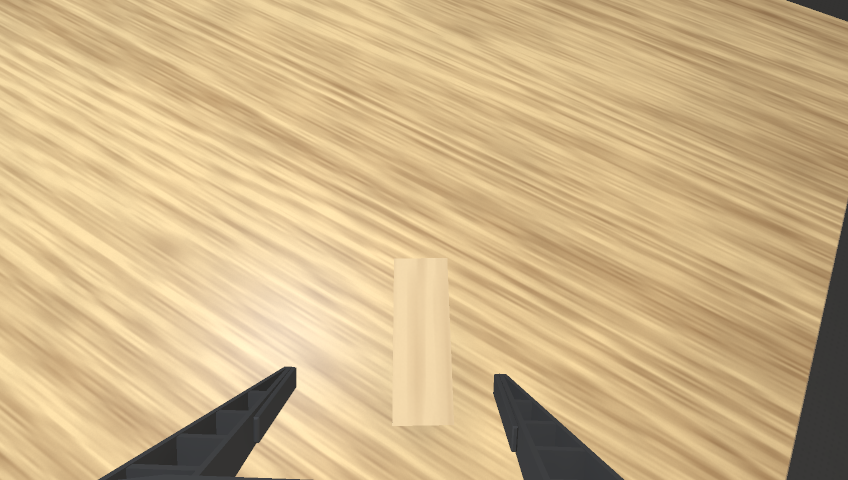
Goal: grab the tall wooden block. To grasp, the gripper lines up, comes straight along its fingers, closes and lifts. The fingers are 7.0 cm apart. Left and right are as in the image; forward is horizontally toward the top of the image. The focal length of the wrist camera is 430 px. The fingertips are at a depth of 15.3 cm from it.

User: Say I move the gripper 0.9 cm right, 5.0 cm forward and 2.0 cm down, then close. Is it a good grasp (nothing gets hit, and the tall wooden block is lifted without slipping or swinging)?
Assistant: Yes.

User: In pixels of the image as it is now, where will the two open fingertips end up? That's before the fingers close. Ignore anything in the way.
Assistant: (342, 264) and (500, 269)

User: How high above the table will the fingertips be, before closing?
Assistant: 9.4 cm

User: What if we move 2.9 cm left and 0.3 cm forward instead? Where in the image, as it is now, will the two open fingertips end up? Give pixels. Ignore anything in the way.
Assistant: (215, 369) and (411, 376)

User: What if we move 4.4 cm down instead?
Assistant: (323, 386) and (478, 392)
